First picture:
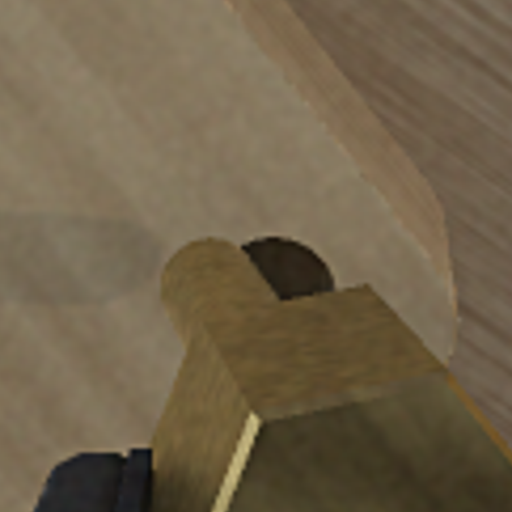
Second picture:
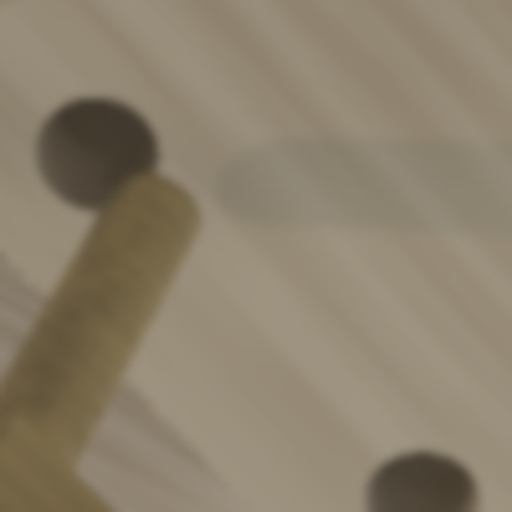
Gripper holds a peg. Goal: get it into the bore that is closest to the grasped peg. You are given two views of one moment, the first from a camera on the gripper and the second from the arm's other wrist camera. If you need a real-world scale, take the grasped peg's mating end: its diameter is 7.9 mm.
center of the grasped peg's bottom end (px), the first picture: (208, 286)
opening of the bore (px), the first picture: (273, 295)
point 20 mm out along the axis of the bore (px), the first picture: (264, 410)
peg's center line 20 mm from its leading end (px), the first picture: (253, 359)
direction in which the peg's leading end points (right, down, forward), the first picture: [-0.22, -0.06, 0.97]
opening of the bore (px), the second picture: (97, 155)
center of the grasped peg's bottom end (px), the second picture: (154, 214)
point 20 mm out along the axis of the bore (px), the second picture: (63, 259)
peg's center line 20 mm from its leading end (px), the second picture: (72, 362)
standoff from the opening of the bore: 5.2 mm
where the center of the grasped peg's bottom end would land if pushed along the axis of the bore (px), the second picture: (161, 188)
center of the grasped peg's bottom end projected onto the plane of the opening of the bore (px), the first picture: (213, 260)
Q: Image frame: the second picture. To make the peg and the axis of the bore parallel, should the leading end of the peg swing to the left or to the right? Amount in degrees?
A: left, 9.2°
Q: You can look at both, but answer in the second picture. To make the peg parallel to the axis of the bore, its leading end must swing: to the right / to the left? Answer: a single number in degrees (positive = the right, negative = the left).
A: -9.2
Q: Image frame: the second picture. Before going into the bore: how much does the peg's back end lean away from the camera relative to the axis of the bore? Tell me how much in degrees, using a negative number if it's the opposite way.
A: 12.8
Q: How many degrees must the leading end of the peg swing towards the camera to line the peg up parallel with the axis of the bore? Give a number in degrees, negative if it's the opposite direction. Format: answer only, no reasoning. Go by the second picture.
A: -12.8
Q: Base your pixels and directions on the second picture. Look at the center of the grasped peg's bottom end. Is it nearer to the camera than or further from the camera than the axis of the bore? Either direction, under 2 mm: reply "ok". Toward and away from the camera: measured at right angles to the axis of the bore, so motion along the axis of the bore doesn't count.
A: ok
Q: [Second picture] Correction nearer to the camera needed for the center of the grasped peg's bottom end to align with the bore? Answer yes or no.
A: yes
